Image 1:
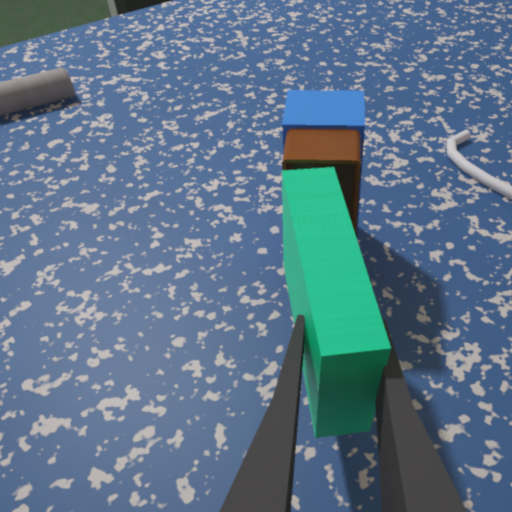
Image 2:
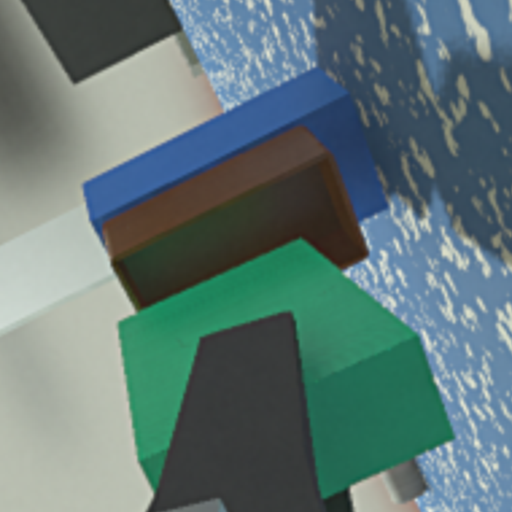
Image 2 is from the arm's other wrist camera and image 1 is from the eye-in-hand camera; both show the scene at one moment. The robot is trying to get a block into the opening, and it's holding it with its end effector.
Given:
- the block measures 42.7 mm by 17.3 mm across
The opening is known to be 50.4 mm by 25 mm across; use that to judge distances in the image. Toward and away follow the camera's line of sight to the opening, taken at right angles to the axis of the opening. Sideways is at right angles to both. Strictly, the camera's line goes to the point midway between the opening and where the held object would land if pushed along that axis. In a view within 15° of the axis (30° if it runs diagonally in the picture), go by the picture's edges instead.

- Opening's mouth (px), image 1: (321, 222)
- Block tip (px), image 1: (306, 220)
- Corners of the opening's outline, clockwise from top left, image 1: (285, 162), (357, 163), (350, 271), (291, 269)
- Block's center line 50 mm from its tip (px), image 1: (331, 327)
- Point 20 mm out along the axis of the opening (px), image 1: (319, 256)
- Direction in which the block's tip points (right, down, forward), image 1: [-0.16, -0.79, 0.59]
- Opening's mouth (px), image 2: (243, 258)
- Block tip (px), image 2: (224, 316)
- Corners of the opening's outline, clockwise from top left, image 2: (115, 262), (327, 157), (364, 254), (164, 351)
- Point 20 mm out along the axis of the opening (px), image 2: (263, 296)
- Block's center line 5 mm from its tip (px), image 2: (227, 322)
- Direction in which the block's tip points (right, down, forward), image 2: [-0.14, -0.34, 0.93]
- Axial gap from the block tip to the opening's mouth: 11.2 mm
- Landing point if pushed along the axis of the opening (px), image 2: (214, 294)
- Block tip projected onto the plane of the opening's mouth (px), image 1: (308, 202)

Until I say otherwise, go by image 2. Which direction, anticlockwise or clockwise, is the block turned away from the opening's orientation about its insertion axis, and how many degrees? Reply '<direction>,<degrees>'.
clockwise,2

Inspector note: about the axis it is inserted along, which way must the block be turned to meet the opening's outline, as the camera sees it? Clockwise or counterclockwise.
counterclockwise

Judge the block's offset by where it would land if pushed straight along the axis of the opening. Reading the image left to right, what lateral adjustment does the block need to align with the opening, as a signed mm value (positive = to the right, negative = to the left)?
+9.1 mm

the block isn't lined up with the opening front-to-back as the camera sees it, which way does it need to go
forward, toward the camera

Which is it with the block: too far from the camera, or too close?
Too far from the camera, 4.8 mm.

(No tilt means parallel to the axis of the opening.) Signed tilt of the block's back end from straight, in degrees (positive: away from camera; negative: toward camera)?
-12°

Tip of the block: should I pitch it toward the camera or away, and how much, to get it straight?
Toward, 12°

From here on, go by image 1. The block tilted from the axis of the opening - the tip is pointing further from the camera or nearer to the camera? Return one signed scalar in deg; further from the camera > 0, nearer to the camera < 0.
-1

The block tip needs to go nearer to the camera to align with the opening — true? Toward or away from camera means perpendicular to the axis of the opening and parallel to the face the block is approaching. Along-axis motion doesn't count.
No

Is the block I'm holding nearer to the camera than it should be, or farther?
It's nearer than it should be.

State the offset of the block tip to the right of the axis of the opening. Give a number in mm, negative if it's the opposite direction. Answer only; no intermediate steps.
-5.5
